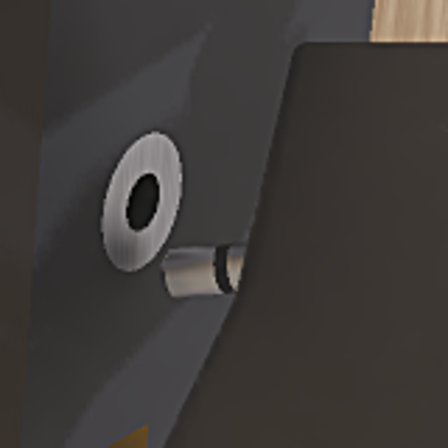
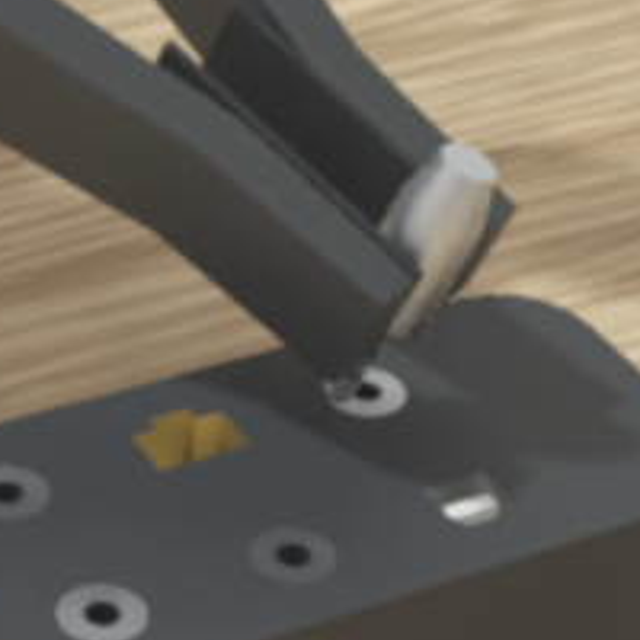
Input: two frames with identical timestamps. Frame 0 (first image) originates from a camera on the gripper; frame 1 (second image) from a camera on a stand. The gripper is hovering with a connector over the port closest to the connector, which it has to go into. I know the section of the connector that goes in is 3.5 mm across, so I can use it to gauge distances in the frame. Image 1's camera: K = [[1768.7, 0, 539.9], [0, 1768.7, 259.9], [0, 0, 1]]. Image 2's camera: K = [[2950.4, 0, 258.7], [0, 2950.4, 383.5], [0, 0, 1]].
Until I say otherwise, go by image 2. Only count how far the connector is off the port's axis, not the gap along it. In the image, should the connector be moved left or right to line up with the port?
Right
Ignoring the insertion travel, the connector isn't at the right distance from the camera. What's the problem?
It's too close to the camera.
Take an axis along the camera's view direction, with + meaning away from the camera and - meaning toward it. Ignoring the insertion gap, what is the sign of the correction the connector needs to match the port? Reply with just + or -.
+
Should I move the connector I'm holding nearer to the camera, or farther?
I should move it farther.
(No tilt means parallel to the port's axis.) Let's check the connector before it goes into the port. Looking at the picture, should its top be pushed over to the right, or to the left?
Left
